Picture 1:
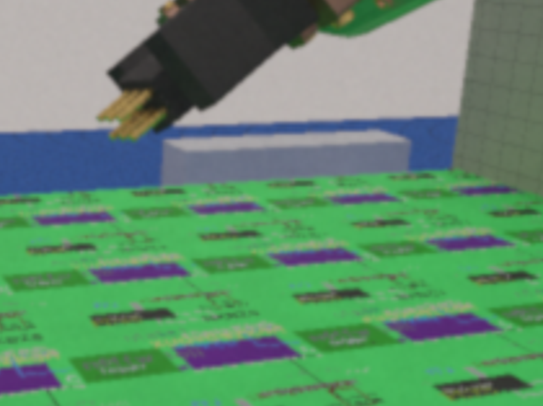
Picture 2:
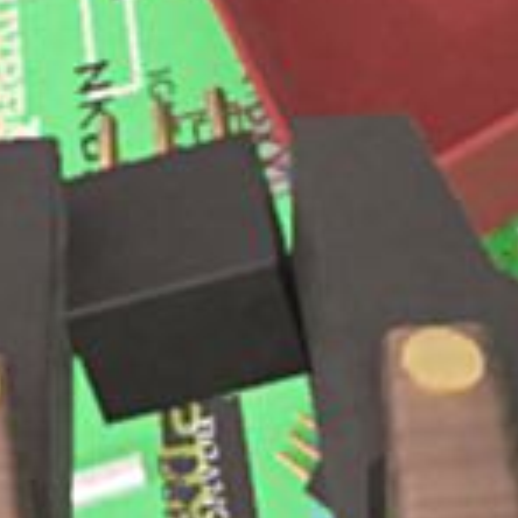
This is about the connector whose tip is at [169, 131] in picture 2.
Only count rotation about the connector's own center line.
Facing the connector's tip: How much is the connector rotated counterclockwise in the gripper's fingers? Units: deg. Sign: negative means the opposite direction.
-13
